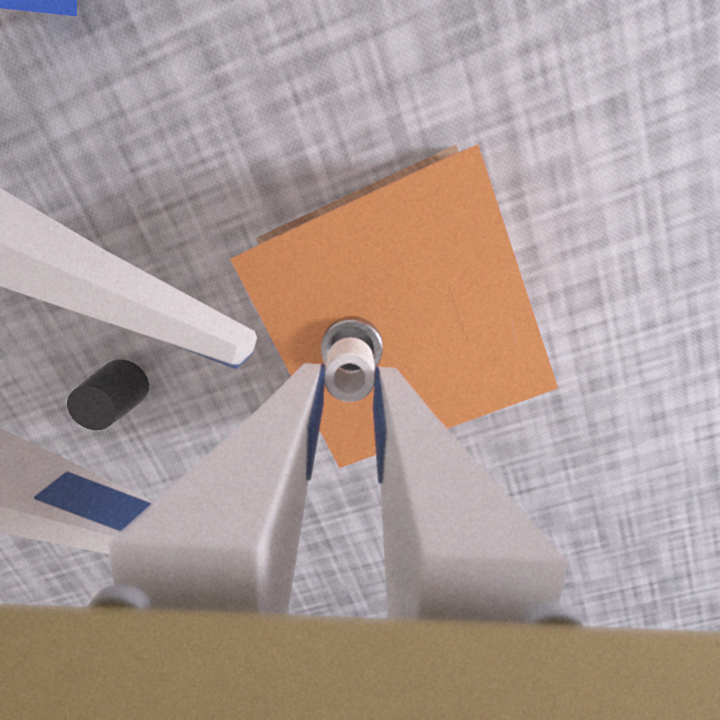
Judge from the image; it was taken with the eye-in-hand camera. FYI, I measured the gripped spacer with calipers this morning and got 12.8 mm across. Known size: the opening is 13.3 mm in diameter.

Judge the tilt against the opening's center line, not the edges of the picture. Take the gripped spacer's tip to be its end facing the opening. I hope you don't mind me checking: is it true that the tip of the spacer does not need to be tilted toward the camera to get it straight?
No

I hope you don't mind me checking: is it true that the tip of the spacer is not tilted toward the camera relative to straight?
Yes

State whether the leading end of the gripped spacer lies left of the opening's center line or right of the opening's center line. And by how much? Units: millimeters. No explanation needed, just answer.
0.0 mm

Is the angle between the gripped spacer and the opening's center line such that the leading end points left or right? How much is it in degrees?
left, 1.8°

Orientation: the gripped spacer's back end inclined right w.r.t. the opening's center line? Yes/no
yes

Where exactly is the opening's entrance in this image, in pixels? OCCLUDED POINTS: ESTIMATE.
[351, 350]

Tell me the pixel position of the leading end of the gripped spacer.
[350, 359]

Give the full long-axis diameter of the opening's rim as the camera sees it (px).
45 px

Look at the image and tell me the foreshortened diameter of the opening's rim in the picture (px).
42 px

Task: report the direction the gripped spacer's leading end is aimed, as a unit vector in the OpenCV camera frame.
[-0.01, -0.28, 0.96]

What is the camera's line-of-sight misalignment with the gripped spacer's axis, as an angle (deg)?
16.1°

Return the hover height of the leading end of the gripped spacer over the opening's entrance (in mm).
7.6 mm

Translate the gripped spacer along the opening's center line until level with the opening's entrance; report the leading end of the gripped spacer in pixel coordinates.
[351, 351]

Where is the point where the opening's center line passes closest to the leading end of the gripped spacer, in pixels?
[350, 359]
